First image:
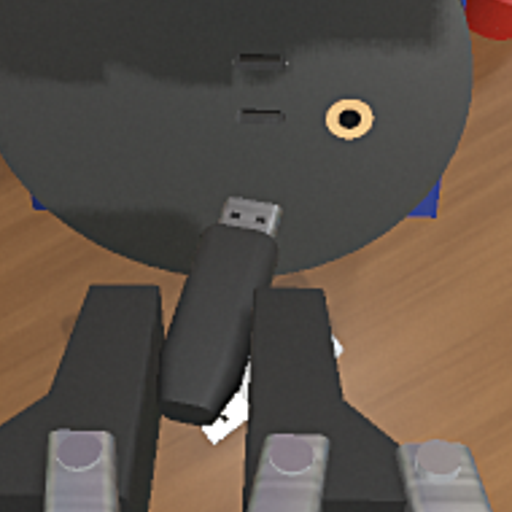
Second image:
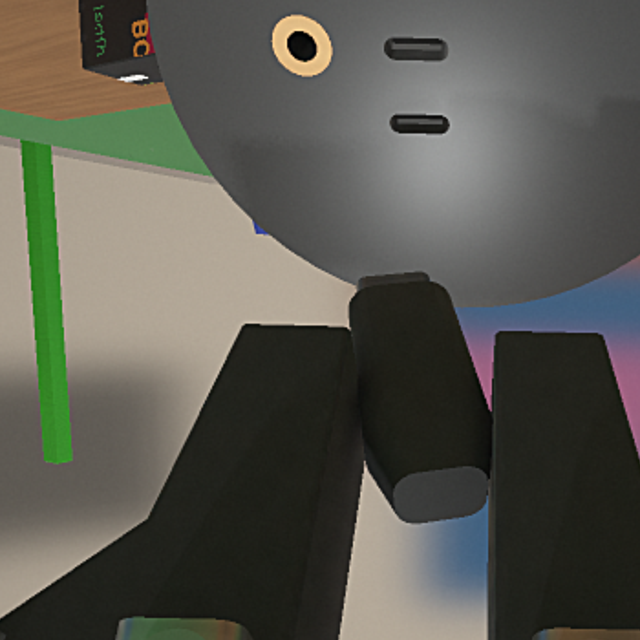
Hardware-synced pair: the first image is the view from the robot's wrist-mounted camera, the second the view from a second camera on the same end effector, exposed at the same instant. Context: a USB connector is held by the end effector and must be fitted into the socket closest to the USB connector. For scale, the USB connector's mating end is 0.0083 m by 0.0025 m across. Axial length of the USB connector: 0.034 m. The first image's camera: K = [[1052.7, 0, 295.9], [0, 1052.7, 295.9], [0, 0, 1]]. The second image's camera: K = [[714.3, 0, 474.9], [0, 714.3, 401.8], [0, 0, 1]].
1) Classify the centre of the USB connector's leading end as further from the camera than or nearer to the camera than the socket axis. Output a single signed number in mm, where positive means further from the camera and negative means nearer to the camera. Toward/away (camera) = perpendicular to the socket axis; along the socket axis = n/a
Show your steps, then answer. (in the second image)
The second image: tip at (393, 283), socket at (419, 124)
The first image: tip at (254, 205), socket at (259, 62)
Let g be the gap along the axis, d the offset away from the second image's camera, and s the offset to the right in the second image
s ≈ -0.6 mm
In the second image it looks 16.9 mm out along the axis: 0.48 g + 0.88 d = 16.9
In the first image it looks 19.6 mm out along the axis: 0.51 g - 0.85 d - 0.1 s = 19.6
Solving: g = 36.8 mm, d = -0.9 mm
Answer: -0.9

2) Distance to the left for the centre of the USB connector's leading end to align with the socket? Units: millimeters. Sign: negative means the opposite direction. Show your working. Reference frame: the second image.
Tip at (393, 283), socket at (419, 124)
Gap along the axis ≈ 36.7 mm
Pushed straight in, it lands at (416, 117)
Its miss has a component of 3.9 px to the left
Scale that way ≈ 6.94 px/mm
Offset = 3.9 / 6.94 = 0.6 mm
Answer: -0.6

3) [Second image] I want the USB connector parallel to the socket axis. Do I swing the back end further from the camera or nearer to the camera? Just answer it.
Further

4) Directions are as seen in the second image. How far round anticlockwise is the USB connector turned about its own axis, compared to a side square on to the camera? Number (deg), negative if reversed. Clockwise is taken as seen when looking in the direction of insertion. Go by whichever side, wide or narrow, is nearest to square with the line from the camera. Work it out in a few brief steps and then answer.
Across its tip, its midline runs from (356, 286) to (429, 279)
Square to the camera, that would run from (357, 290) to (428, 275)
So it's rolled about 7° clockwise
Answer: -7

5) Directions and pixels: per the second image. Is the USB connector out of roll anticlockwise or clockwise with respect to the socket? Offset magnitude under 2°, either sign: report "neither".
neither

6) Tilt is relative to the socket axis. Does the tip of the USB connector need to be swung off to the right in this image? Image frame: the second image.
Yes.
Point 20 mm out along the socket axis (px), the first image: (255, 131)
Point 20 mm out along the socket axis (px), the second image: (408, 203)
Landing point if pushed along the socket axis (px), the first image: (262, 67)
